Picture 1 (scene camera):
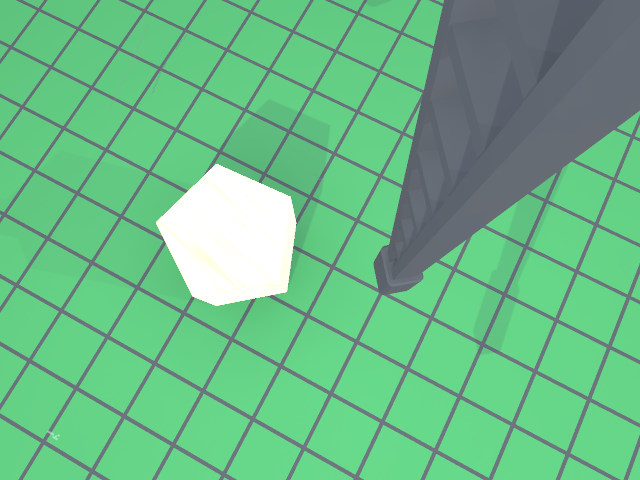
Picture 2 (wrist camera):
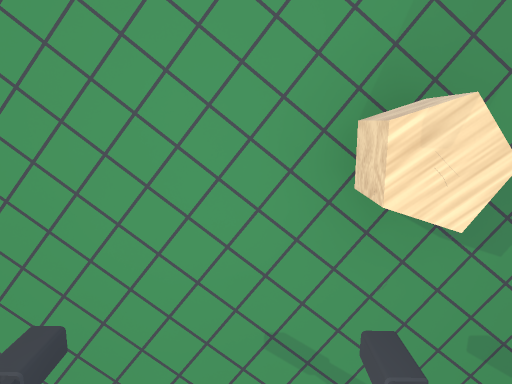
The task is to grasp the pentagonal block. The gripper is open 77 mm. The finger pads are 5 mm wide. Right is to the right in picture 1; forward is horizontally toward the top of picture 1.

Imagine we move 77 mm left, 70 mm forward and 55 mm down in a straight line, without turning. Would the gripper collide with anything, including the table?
Yes.
